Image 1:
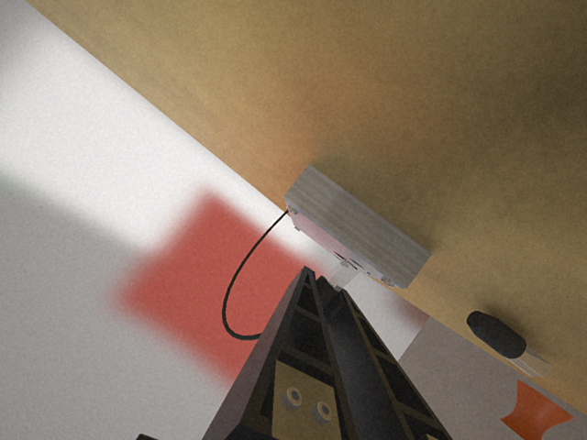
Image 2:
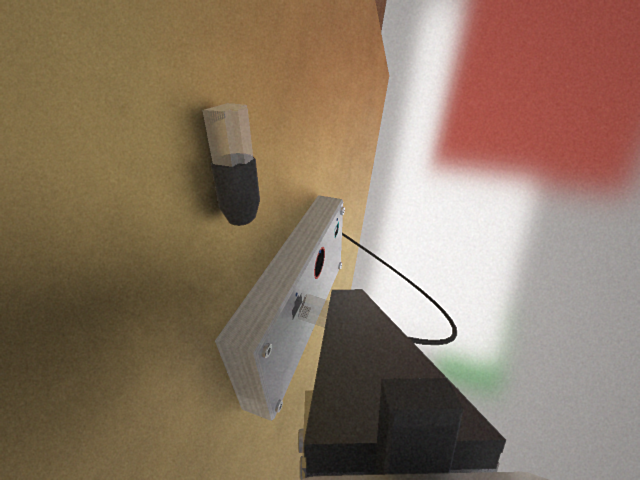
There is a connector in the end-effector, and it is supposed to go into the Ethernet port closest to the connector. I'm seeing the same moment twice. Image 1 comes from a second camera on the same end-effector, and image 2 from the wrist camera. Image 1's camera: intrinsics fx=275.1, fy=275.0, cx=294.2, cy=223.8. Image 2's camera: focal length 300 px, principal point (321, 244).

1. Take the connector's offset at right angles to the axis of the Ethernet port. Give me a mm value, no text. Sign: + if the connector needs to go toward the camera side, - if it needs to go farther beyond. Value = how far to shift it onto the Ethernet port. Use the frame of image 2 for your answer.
2
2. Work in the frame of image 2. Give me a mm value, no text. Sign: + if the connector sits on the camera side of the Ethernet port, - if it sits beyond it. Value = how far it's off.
-2
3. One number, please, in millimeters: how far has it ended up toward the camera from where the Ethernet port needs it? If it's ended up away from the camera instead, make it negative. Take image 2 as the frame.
-2 mm
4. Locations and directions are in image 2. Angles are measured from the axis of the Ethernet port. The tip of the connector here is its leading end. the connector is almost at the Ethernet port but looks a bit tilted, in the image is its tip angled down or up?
its tip is angled up.
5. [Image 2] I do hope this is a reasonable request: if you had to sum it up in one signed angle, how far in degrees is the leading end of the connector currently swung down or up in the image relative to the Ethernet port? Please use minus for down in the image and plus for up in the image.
+4°
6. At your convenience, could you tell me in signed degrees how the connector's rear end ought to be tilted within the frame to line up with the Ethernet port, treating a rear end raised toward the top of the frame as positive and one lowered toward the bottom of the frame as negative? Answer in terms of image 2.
+4°
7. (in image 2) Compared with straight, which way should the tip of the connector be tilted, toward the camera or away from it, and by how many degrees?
Away from the camera, 9°
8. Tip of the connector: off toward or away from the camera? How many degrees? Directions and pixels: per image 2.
Toward, 9°
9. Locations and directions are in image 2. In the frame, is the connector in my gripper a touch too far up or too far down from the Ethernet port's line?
up
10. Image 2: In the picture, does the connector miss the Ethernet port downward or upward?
It misses upward in the picture.
